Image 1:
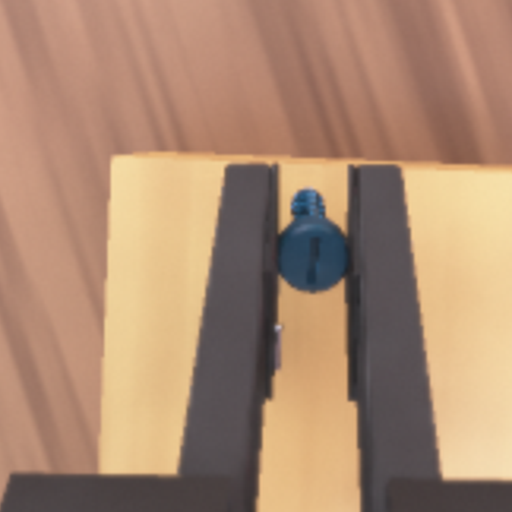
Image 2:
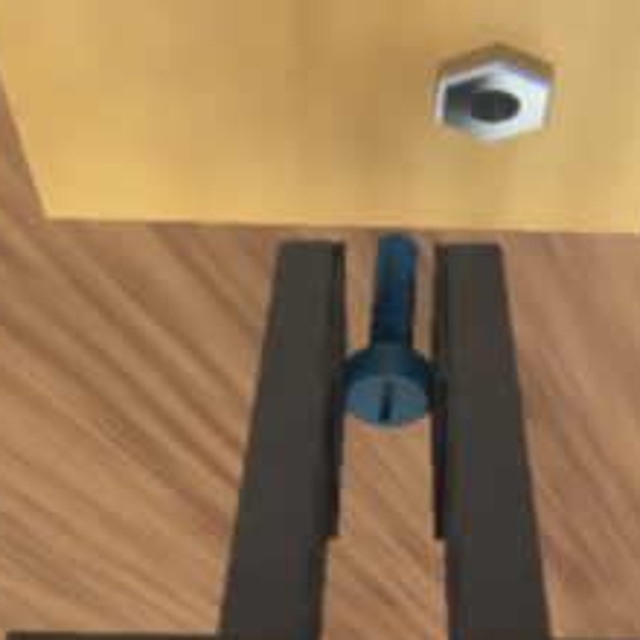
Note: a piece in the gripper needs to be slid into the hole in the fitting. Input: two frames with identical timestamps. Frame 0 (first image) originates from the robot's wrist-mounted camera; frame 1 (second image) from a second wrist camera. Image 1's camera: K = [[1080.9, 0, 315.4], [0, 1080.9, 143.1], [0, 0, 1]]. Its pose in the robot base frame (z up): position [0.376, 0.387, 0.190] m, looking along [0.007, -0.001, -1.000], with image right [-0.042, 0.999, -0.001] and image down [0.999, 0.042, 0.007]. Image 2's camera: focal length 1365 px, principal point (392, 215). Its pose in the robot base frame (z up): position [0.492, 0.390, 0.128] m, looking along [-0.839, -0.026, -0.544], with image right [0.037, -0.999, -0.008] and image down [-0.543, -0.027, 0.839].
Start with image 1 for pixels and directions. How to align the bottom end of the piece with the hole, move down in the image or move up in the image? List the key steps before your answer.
Tip at (307, 203), hole at (242, 348)
Gap along the axis ≈ 2.7 mm
Pushed straight in, it lands at (307, 201)
Its miss has a component of 146.9 px up in the image
Scale that way ≈ 8.21 px/mm
Offset = 146.9 / 8.21 = 17.9 mm
Final answer: down
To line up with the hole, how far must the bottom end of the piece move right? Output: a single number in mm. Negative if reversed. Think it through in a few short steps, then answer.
Tip at (307, 203), hole at (242, 348)
Gap along the axis ≈ 2.7 mm
Pushed straight in, it lands at (307, 201)
Its miss has a component of 65.7 px right
Scale that way ≈ 8.22 px/mm
Offset = 65.7 / 8.22 = 8.0 mm
Final answer: -8.0
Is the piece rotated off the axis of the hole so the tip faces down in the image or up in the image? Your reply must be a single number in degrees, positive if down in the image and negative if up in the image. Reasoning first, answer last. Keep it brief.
Tip at (307, 203)
10 mm back along its center line: (310, 231)
If it were straight, that would be at (306, 208)
The difference has a component of 23.3 px down in the image
At about 9.08 px/mm, that's 23.3 / 9.08 = 2.6 mm
Its back end leans asin(2.6 / 10) = 15° that way, so its tip points up in the image
Final answer: -15
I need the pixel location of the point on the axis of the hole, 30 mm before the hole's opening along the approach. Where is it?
(219, 411)
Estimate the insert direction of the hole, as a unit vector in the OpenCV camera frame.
[0.00, -0.01, 1.00]
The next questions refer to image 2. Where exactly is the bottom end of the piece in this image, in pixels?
(397, 247)
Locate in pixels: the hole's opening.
(494, 106)
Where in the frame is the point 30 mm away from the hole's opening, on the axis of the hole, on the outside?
(507, 444)
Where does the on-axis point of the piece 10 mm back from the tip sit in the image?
(392, 326)
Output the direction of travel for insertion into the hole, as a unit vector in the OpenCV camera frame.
[0.01, -0.84, 0.54]
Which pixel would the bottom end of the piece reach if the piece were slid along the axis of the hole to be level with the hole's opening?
(397, 223)
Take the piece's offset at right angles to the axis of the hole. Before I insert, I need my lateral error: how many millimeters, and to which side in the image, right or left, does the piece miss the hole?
8.6 mm, left
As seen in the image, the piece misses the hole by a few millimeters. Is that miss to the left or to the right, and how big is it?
To the left, 8.6 mm
